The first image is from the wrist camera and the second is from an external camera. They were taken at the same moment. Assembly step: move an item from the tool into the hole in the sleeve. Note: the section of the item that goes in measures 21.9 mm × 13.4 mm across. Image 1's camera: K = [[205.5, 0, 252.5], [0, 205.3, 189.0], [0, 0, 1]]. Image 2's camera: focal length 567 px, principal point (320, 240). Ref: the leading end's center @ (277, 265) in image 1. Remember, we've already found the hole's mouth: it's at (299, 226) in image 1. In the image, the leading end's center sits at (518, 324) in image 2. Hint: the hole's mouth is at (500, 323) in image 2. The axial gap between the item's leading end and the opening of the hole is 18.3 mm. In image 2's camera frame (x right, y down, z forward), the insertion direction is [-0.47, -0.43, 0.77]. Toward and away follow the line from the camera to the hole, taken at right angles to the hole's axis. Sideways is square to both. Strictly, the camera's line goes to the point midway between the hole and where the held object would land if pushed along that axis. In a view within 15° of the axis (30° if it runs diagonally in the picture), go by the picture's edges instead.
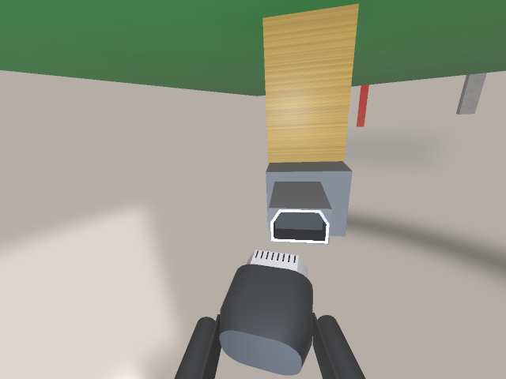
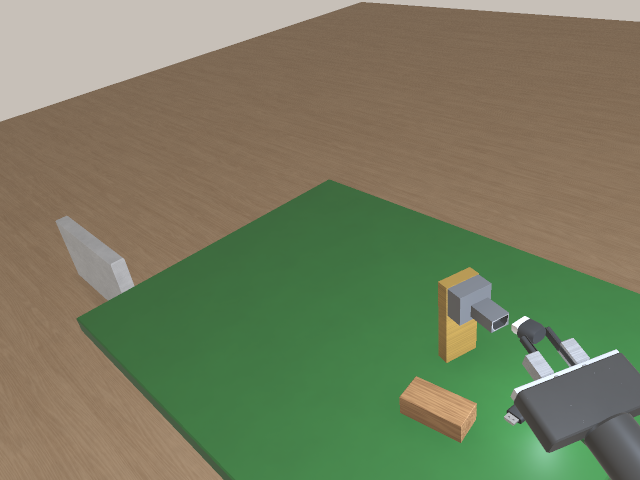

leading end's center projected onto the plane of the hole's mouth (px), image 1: (279, 237)
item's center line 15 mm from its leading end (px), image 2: (529, 330)
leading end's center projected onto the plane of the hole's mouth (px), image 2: (506, 316)
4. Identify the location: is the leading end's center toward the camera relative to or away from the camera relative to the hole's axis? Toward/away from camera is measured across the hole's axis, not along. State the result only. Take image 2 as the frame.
away
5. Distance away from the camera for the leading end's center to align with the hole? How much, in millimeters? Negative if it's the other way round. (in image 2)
-1
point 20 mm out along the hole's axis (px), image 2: (513, 332)
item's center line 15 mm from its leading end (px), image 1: (269, 303)
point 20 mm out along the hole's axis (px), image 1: (301, 256)
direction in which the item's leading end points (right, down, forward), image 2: [-0.54, -0.30, 0.78]
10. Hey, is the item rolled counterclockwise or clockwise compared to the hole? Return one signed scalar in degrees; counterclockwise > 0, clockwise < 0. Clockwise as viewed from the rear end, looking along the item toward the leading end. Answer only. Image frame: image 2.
0
